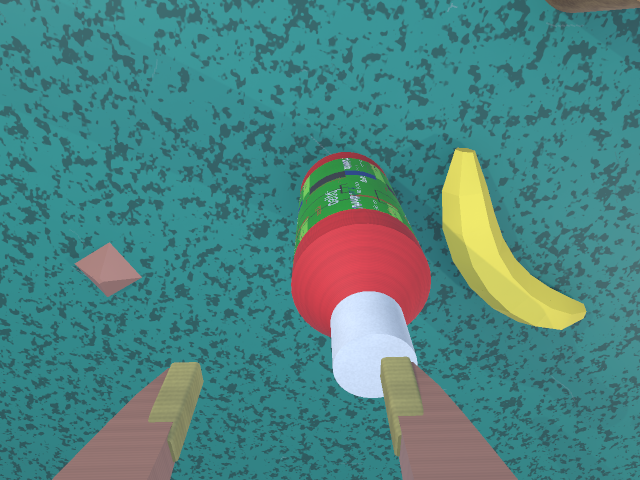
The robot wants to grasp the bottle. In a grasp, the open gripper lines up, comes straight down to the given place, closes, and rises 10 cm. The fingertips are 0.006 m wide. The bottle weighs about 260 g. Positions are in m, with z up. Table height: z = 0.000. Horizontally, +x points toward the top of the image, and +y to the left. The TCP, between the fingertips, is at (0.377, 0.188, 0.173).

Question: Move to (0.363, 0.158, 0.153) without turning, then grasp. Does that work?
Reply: Yes

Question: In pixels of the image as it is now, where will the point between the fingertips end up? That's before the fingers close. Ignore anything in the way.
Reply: (379, 356)

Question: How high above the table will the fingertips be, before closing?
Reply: 0.153 m
